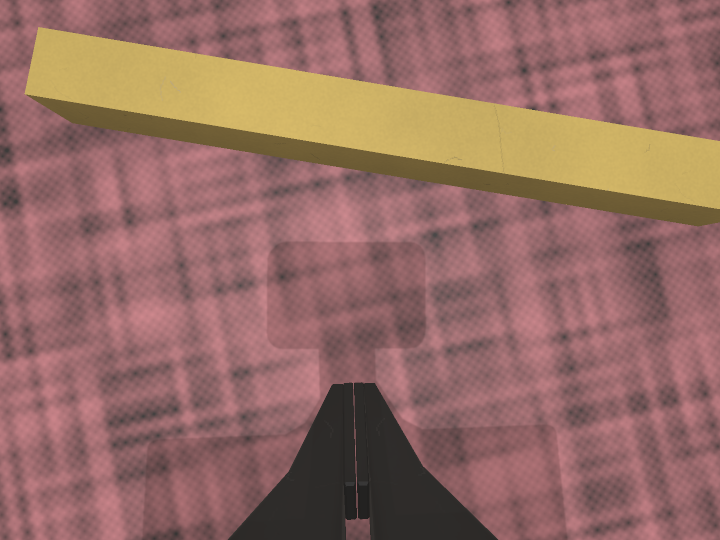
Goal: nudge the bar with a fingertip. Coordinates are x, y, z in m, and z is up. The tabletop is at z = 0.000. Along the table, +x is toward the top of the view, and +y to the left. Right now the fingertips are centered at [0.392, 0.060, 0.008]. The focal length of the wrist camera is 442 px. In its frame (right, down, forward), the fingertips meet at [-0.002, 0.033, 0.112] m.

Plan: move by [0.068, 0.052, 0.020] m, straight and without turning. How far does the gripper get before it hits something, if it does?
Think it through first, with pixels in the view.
Path of the gripper's tip: [353, 398] to [113, 98]
Height above the table: 0.008 m to 0.028 m
Nothing is in the way.
Answer: All the way

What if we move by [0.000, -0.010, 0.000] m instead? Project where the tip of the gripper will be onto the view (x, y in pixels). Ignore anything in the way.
[394, 398]

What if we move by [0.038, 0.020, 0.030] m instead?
[251, 235]
